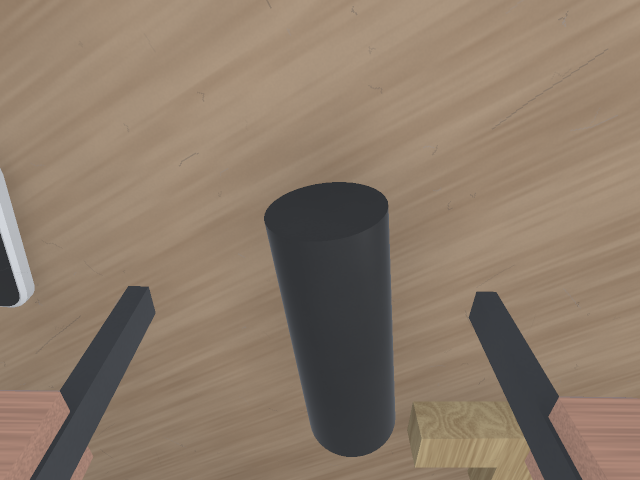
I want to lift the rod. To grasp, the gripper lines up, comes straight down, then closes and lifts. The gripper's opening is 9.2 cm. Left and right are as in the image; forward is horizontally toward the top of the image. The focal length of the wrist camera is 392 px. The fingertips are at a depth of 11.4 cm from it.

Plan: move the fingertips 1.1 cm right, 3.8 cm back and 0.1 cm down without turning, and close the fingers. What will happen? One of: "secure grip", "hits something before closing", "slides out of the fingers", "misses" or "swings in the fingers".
misses

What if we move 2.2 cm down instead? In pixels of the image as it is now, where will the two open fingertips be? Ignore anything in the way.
[176, 255] and [449, 259]

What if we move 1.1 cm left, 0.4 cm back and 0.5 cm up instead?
[110, 320] and [435, 324]

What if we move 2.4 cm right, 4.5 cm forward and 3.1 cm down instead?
[237, 111] and [546, 118]

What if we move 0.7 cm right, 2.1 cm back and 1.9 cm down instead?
[204, 307] and [461, 311]
